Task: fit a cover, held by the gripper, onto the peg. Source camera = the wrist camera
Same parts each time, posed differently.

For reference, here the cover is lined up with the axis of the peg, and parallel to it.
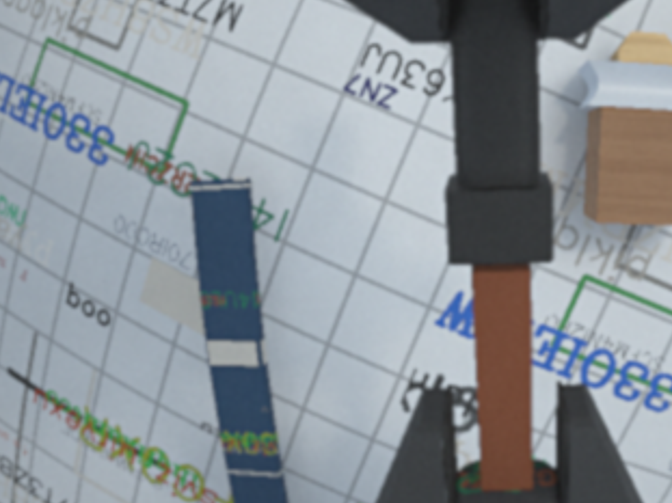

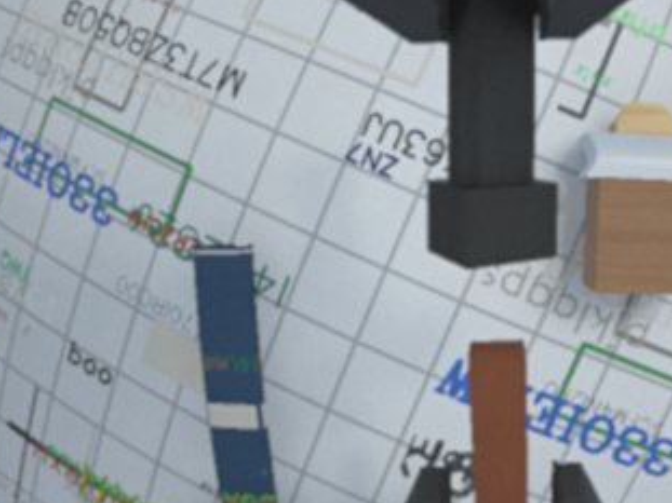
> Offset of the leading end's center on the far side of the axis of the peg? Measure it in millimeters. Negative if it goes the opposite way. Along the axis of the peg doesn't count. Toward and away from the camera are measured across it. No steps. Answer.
-2
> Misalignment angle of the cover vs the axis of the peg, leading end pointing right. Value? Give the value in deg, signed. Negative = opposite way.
-2
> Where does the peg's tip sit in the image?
(496, 345)
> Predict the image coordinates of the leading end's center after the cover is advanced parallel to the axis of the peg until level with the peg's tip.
(494, 351)
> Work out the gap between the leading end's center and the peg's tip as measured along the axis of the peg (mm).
13 mm
